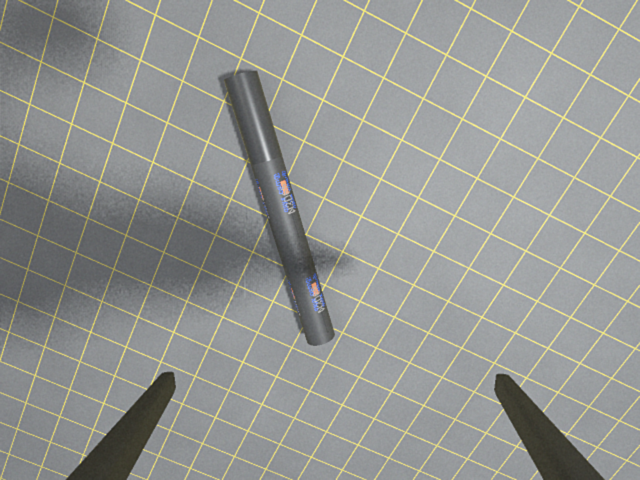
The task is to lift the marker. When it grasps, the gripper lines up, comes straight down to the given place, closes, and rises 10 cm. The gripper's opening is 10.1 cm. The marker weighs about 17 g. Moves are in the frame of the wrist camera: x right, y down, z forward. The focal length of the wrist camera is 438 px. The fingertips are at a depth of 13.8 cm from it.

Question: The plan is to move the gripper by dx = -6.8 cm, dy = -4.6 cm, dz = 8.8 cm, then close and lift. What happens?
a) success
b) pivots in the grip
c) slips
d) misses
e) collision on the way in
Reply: e

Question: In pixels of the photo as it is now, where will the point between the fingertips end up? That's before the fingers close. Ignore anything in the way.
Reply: [195, 236]
